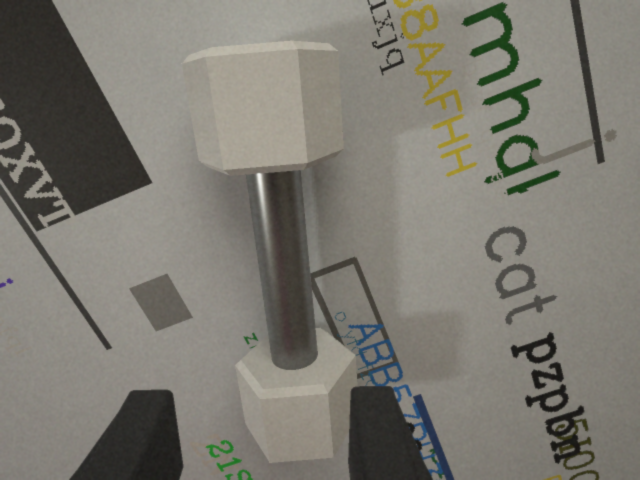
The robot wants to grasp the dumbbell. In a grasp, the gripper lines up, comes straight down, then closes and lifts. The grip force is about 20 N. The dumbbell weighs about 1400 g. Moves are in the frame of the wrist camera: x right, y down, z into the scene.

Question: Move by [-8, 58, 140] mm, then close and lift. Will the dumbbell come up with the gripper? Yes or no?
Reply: No

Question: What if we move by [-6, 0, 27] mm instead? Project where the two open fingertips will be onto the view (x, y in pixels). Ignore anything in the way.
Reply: [189, 388] and [321, 385]

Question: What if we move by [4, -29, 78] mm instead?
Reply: [253, 274] and [347, 273]

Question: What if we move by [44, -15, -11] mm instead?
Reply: [386, 377] and [575, 374]
